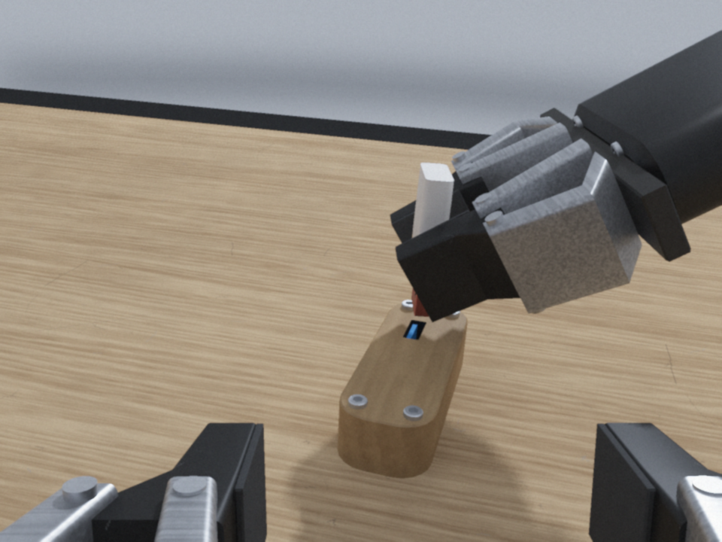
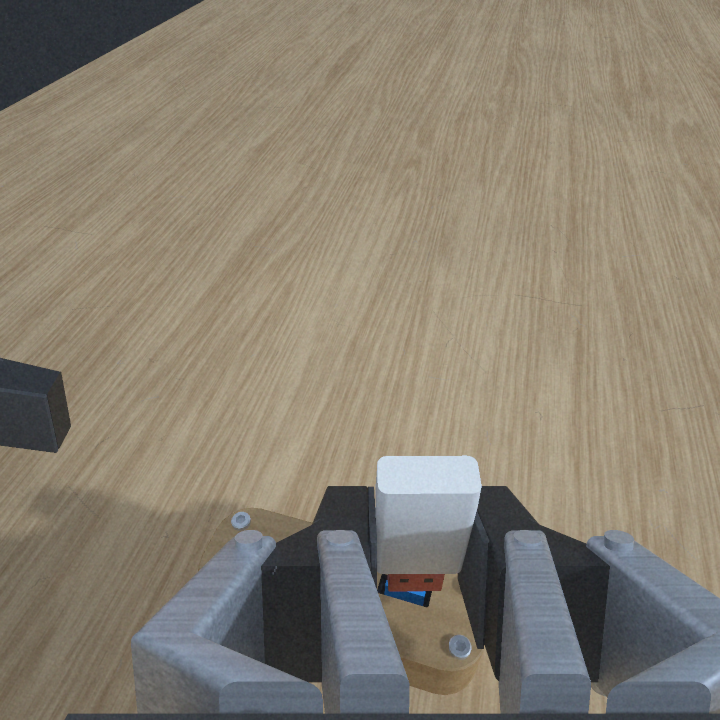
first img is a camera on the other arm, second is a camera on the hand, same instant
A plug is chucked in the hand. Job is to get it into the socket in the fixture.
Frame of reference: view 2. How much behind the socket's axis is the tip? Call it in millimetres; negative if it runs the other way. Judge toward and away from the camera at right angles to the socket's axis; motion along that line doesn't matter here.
-0.8

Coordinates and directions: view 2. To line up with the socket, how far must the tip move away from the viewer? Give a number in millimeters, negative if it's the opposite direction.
0.8

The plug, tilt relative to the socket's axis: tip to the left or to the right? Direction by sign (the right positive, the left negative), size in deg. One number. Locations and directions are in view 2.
0

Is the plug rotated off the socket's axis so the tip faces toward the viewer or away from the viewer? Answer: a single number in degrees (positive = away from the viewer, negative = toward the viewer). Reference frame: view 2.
2

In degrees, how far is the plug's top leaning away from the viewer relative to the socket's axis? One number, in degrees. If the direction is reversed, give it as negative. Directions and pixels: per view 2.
-2

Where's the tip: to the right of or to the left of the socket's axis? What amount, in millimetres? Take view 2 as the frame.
Right, 1.9 mm

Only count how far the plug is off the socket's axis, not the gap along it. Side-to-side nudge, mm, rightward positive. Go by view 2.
-1.9 mm

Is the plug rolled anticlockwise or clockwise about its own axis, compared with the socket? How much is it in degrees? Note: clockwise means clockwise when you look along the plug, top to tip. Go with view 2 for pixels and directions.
Anticlockwise, 17°

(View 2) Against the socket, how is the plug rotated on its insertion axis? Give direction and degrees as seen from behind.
Anticlockwise 17°
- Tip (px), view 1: (419, 307)
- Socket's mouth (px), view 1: (414, 329)
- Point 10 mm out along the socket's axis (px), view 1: (417, 300)
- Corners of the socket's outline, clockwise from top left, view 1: (411, 319), (426, 322), (418, 340), (402, 337)
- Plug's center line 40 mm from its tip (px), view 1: (435, 182)
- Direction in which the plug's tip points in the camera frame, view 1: [-0.08, 0.91, 0.40]
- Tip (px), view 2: (414, 581)
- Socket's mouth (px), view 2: (404, 590)
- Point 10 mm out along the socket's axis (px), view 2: (406, 569)
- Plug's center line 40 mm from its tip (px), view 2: (427, 483)
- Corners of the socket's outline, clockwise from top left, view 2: (381, 573), (432, 587), (428, 608), (376, 592)
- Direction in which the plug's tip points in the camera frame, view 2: [0.01, 0.71, 0.71]
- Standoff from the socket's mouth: 6.6 mm
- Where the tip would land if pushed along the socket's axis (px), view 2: (412, 595)
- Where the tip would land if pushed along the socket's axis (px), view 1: (418, 327)

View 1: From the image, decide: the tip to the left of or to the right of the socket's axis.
Right

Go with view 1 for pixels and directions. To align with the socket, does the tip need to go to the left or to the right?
Left
